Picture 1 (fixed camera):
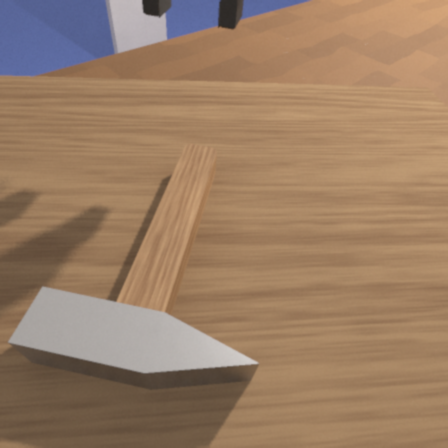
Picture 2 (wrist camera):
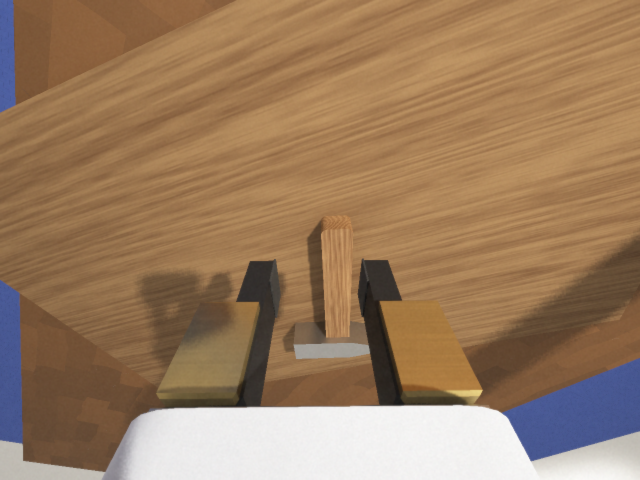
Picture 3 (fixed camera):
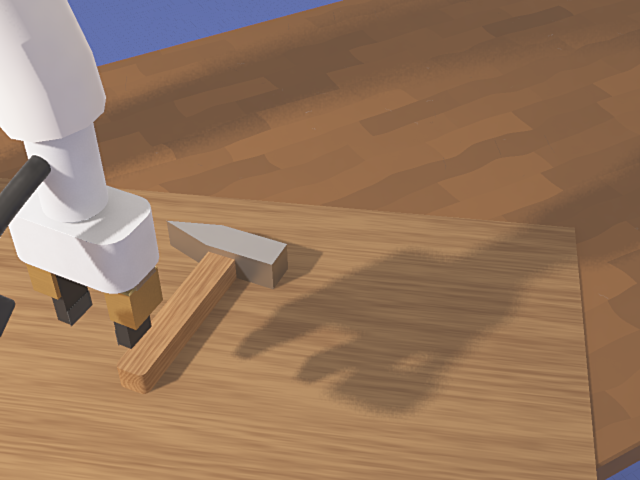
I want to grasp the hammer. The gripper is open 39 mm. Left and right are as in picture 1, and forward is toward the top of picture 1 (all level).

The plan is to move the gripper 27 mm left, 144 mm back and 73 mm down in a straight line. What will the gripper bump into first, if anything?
Nothing
